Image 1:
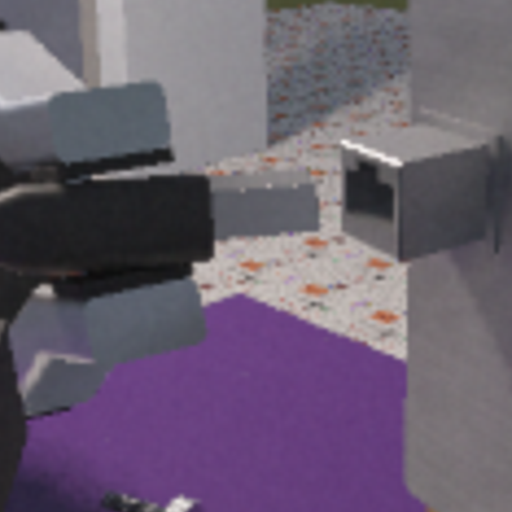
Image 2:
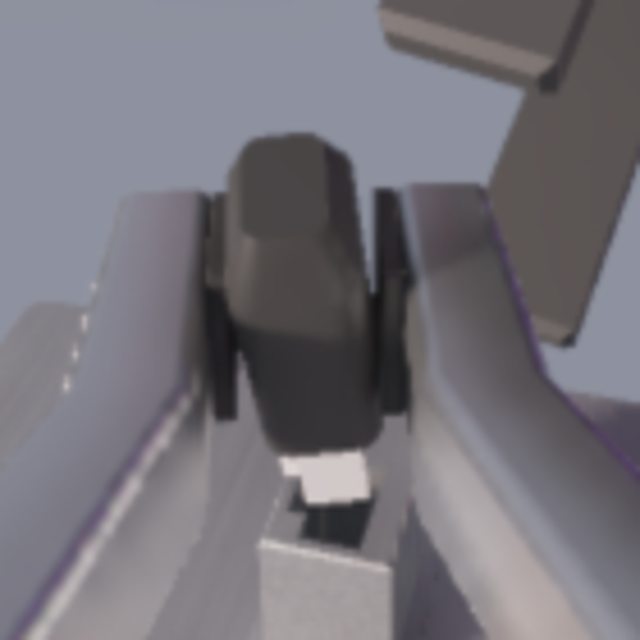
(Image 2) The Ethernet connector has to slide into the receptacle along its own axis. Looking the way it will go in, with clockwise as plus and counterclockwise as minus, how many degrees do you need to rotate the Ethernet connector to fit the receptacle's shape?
+17.3°

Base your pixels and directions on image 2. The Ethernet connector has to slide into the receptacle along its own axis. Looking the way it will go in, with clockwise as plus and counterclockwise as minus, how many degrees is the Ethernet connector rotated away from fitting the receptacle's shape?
-17.3°

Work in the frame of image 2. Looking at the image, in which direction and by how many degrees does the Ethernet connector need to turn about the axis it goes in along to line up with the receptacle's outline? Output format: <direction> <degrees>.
clockwise 17.3

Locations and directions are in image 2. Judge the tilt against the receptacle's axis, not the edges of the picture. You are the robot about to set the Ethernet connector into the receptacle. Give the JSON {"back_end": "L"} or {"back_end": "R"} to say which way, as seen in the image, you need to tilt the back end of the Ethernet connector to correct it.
{"back_end": "R"}

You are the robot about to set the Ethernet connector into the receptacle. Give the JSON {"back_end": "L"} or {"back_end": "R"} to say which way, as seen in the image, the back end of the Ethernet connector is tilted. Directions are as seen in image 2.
{"back_end": "L"}

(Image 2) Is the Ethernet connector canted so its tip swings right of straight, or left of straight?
Right

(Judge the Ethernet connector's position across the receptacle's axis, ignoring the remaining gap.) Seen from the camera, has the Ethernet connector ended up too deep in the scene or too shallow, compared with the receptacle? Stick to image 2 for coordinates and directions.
Too shallow

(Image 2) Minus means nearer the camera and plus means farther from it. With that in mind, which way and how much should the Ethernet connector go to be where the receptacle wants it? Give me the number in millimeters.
+1 mm

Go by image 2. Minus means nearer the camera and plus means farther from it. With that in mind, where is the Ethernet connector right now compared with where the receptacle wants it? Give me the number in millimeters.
-1 mm

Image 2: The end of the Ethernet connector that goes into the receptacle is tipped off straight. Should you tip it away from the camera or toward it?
toward

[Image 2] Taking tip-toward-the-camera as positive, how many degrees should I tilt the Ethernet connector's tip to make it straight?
17.6 degrees

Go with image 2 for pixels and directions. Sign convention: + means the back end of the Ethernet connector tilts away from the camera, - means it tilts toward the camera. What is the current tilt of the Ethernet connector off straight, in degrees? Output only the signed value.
-17.6
